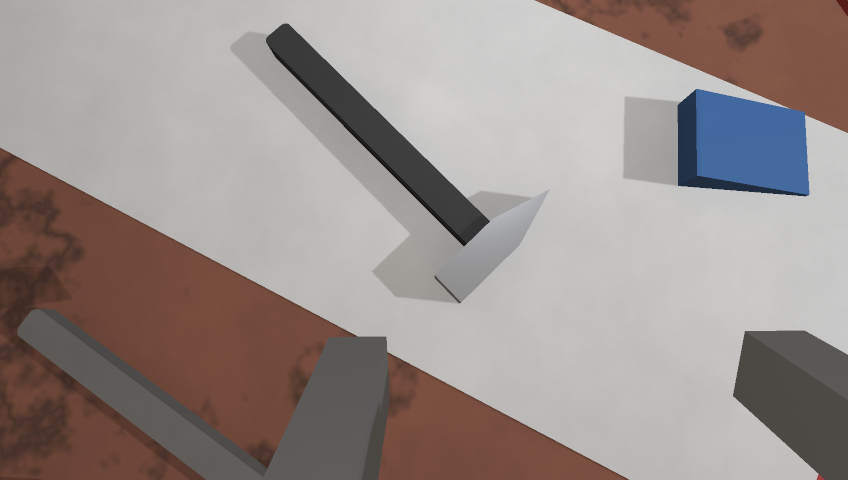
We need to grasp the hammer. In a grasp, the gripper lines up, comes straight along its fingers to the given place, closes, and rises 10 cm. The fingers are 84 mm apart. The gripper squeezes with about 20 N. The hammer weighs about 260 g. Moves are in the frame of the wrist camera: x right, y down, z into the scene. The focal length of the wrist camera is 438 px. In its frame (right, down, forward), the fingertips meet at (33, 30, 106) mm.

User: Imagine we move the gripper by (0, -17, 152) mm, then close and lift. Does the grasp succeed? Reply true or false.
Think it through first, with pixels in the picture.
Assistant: Open fingertips: (409, 263) and (551, 260)
Their height above the table: 9 mm
Way in: clear.
The fingers overlap it by 18 mm from their tips.
Width at the pads: 45 mm
Once gripped, the pads press on it head-on.
Weight: about 260 g
Center of mass: (472, 234)
The pads can hold that.
Answer: true
